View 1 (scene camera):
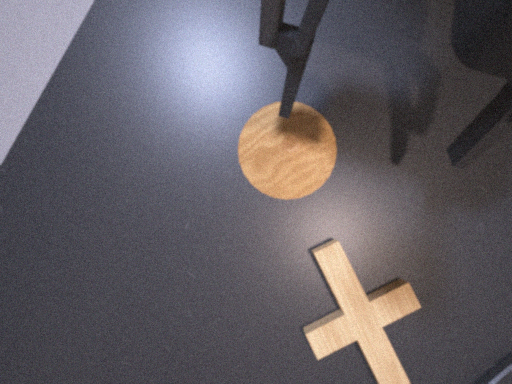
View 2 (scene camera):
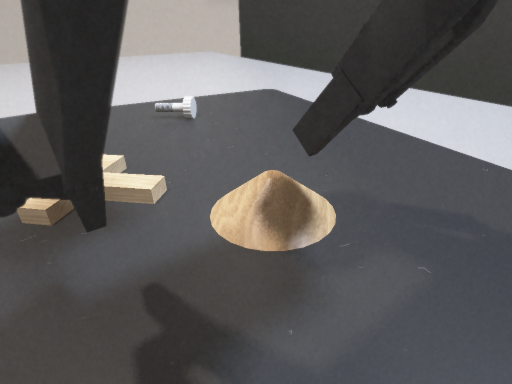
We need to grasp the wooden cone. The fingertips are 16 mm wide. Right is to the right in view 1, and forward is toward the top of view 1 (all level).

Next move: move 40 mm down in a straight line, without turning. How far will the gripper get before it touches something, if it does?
About 27 mm
